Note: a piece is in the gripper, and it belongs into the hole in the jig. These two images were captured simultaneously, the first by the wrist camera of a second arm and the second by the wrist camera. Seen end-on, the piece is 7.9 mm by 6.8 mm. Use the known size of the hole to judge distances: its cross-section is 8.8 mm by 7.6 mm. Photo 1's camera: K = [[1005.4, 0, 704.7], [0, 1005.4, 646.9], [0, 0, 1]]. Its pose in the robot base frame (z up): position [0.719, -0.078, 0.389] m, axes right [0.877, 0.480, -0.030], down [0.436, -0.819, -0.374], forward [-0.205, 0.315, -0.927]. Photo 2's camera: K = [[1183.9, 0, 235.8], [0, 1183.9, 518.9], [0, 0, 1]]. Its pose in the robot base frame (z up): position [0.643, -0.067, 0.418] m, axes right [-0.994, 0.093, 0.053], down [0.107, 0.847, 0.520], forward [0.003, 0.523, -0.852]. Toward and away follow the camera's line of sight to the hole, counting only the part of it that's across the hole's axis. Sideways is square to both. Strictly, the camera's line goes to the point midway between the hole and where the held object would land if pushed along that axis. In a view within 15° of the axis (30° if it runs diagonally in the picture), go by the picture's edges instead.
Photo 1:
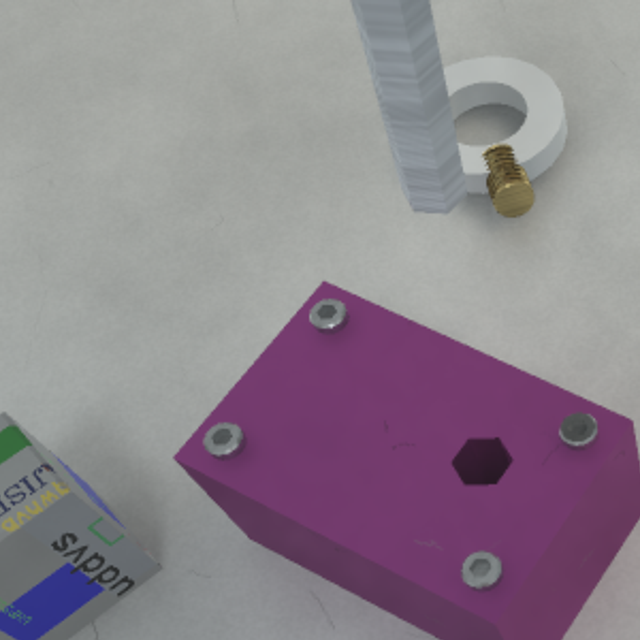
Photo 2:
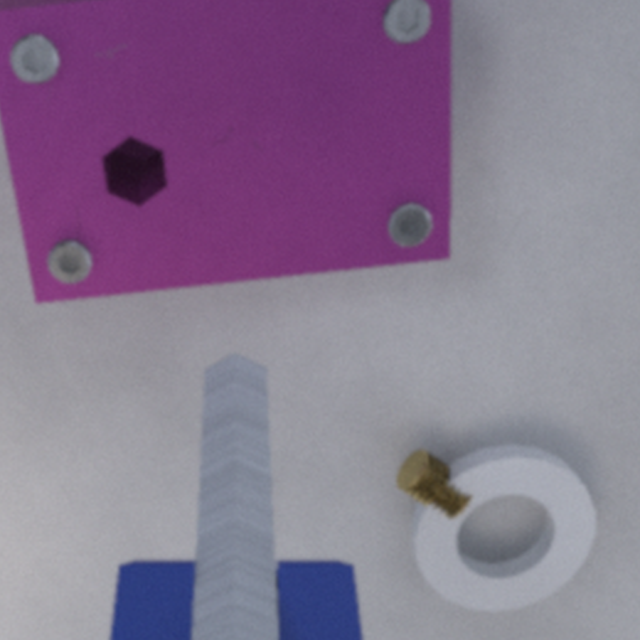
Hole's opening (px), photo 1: [482, 461]
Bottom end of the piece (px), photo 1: [435, 193]
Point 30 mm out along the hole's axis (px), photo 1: [419, 315]
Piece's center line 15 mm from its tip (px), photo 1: [408, 78]
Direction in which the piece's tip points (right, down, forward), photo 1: [-0.05, 0.40, 0.91]
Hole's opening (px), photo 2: [134, 171]
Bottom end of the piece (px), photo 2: [236, 383]
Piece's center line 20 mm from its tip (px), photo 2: [236, 484]
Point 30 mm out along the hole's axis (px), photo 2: [129, 250]
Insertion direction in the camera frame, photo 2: [-0.05, -0.52, 0.85]
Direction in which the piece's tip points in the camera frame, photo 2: [0.00, -0.58, 0.81]
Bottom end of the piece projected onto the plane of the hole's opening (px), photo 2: [224, 290]
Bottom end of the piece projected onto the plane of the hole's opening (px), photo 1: [490, 349]
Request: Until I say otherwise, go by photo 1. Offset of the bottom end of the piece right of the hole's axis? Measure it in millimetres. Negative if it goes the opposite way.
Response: 6.8
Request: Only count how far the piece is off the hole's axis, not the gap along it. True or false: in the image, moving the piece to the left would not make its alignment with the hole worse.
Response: True
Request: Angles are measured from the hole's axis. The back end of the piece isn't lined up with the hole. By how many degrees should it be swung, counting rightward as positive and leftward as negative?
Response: -5°
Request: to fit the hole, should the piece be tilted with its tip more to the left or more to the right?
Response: right
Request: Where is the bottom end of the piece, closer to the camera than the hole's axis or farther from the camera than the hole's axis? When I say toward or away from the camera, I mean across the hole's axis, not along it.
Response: Farther
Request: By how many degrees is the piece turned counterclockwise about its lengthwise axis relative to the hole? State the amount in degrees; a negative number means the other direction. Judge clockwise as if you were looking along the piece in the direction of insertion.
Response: -3
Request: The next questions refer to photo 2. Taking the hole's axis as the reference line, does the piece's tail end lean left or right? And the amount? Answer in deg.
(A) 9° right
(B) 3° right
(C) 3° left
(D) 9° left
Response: C
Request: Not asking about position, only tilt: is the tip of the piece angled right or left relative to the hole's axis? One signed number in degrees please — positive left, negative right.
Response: -3
